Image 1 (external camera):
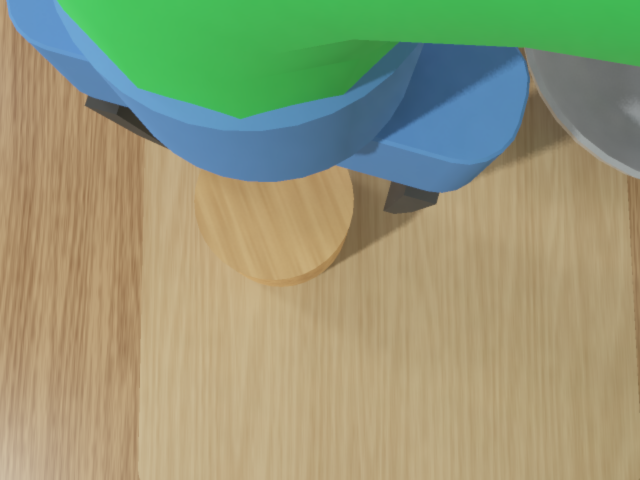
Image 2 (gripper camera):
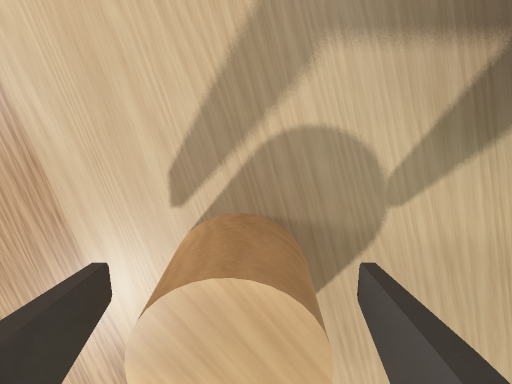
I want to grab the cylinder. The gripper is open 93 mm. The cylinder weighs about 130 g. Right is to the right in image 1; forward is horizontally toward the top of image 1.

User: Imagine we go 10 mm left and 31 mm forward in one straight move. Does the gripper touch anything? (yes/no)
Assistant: no
